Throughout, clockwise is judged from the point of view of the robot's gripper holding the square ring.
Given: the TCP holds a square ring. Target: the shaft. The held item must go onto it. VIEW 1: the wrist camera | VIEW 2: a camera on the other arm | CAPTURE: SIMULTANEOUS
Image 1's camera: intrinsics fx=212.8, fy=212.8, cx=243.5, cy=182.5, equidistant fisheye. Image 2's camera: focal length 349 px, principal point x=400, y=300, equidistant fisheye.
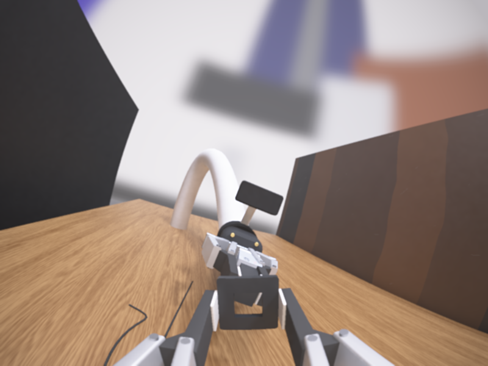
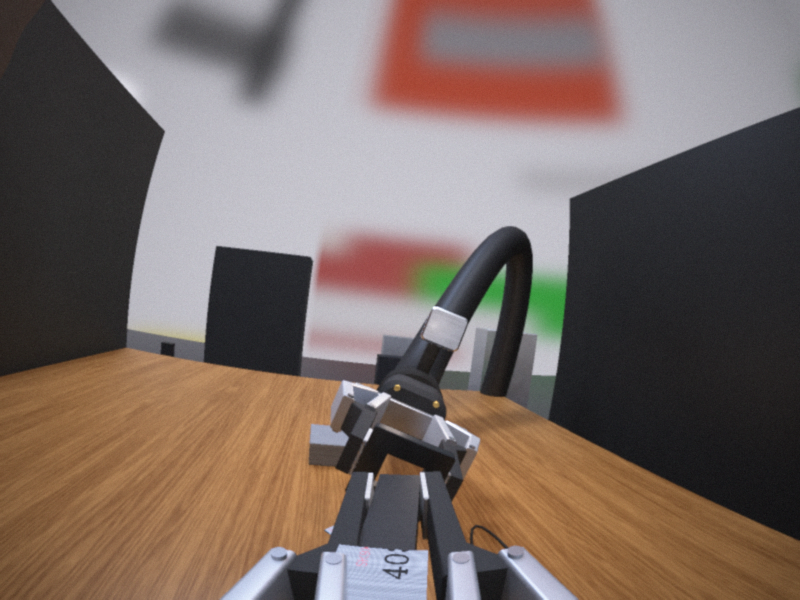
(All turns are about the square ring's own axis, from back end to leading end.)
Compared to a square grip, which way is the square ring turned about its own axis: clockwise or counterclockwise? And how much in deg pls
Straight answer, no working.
0.0°
